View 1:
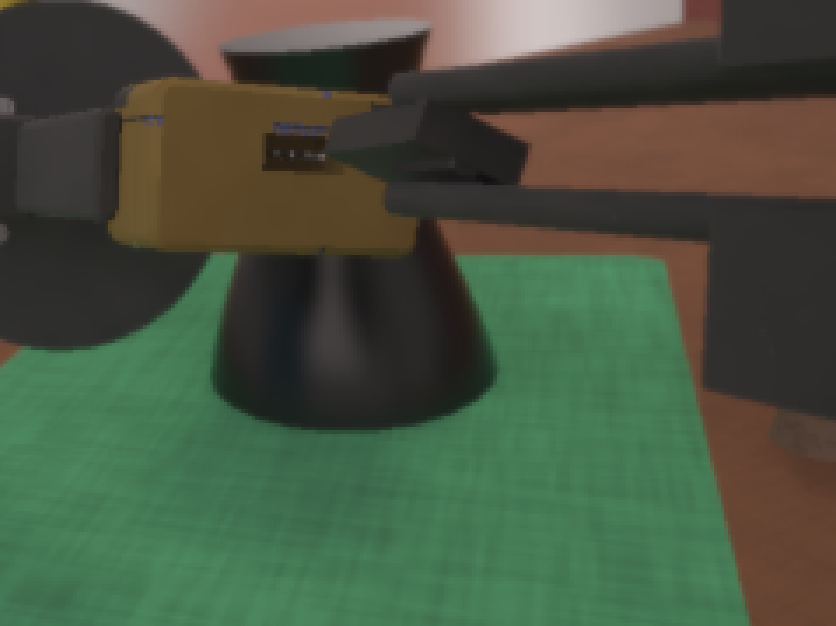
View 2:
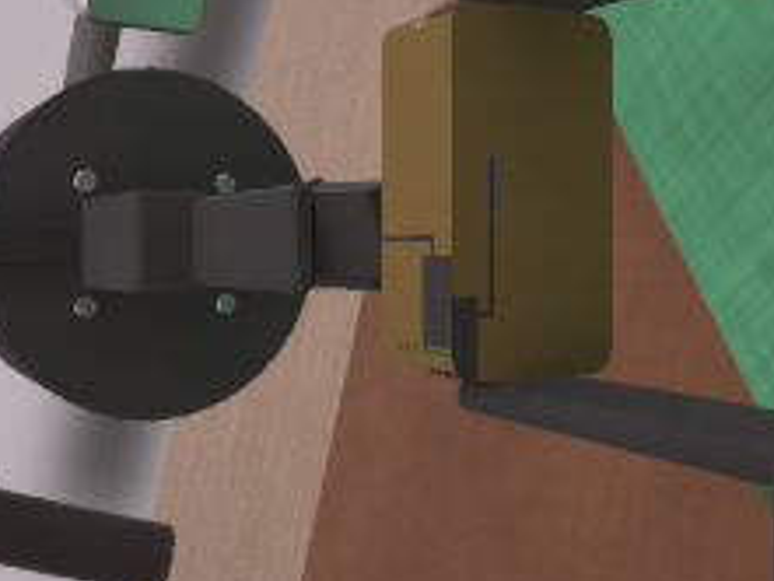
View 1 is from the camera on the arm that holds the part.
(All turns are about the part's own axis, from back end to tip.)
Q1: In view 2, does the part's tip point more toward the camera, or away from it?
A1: Toward

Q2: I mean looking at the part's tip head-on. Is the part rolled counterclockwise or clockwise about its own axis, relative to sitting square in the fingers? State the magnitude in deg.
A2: 20° counterclockwise

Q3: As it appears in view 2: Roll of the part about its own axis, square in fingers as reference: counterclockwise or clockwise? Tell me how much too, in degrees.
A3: 20° counterclockwise

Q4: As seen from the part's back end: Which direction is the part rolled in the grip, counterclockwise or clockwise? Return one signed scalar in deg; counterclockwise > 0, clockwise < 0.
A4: -20
